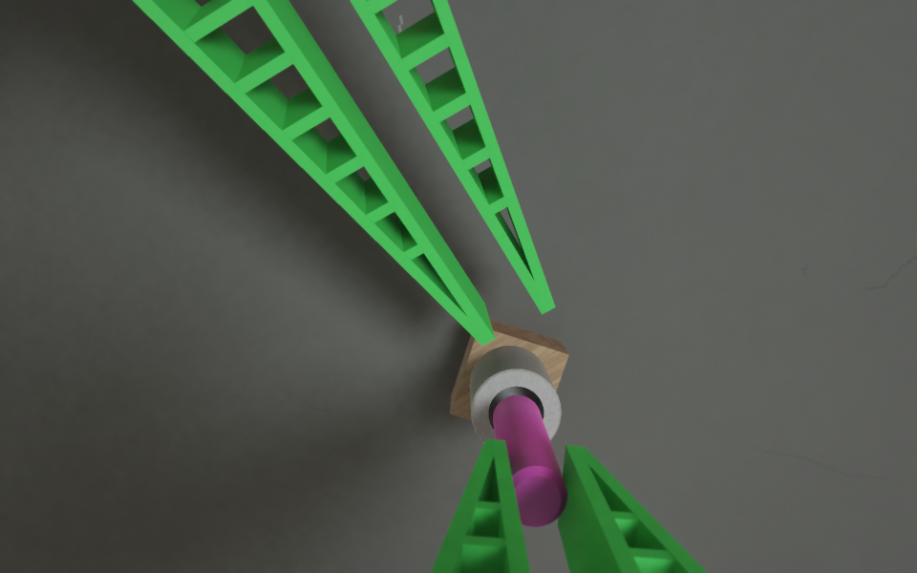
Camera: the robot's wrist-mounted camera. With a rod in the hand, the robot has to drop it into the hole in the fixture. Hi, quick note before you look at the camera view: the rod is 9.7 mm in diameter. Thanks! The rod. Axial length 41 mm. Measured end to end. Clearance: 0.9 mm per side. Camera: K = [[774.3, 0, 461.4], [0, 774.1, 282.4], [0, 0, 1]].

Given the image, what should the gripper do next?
It's lined up and straight, so guide it straight in.
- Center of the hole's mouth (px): (516, 413)
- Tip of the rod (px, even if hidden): (516, 416)
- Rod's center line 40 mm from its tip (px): (535, 496)
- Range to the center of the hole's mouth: 16.2 cm
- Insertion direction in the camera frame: [0.00, -0.13, 0.99]
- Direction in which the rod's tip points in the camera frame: [0.00, -0.13, 0.99]
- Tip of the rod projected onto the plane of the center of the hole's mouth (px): (515, 414)
